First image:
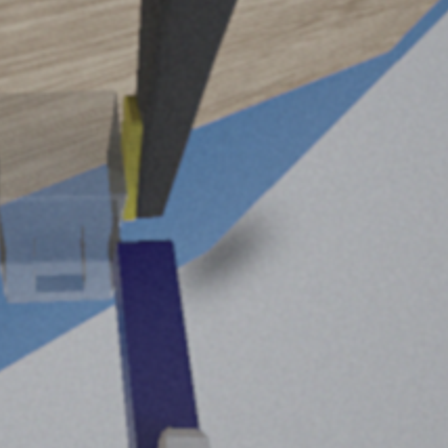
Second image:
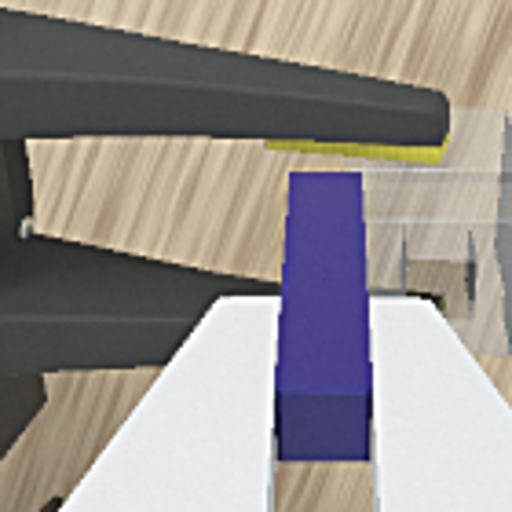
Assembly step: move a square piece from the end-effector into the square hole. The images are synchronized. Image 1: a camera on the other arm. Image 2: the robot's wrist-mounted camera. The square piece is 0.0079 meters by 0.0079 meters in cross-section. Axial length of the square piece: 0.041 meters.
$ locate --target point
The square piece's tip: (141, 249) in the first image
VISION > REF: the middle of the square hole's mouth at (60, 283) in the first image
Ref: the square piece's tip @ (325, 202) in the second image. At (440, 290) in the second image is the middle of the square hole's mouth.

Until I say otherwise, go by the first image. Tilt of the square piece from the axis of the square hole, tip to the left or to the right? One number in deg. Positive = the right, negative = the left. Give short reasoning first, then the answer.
Tip at (141, 249)
20 mm back along its center line: (157, 393)
If it were straight, that would be at (157, 393)
The difference has a component of 0.0 px to the left
At about 7.79 px/mm, that's 0.0 / 7.79 = 0.0 mm
Its rear end leans asin(0.0 / 20) = 0° that way
So: 0
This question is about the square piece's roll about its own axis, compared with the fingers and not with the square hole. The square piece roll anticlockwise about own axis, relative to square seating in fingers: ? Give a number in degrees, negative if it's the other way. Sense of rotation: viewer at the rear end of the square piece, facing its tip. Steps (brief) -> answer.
Across its tip, its midline runs from (117, 250) to (164, 248)
Square in the fingers, that would run from (117, 250) to (164, 248)
So it's rolled about 0°
So: 0
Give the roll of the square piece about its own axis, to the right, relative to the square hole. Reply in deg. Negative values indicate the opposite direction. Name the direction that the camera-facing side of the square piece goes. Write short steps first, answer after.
Across its tip, its midline runs from (117, 250) to (164, 248)
Matched to the square hole, that would run from (117, 250) to (164, 248)
So it's rolled about 0°
So: 0
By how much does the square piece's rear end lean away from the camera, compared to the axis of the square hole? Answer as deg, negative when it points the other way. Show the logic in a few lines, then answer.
If it were straight, the square piece would be seen about 68° from end-on
It's seen about 68° from end-on
Its rear end leans 68 - 68 = 0°
So: 0
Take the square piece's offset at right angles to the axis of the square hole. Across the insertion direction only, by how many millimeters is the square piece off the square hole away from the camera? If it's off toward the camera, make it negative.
-12.4 mm
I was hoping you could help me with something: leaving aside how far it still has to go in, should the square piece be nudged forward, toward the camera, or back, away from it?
back
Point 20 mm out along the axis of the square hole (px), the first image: (66, 411)
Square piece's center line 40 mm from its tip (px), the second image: (323, 420)
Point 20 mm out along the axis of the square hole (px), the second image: (456, 391)
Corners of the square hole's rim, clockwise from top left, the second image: (407, 260), (477, 260), (472, 320), (404, 320)
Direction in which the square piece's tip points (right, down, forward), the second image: [-0.01, -0.54, 0.84]
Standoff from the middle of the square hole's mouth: 0.2 mm
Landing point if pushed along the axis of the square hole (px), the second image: (325, 201)
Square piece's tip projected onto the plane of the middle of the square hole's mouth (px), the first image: (141, 248)
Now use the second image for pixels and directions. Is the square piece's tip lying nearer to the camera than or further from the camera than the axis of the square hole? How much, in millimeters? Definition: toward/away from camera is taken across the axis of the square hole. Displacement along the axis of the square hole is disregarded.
Nearer, 12.8 mm
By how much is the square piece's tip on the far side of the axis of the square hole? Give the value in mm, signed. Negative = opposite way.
-12.8
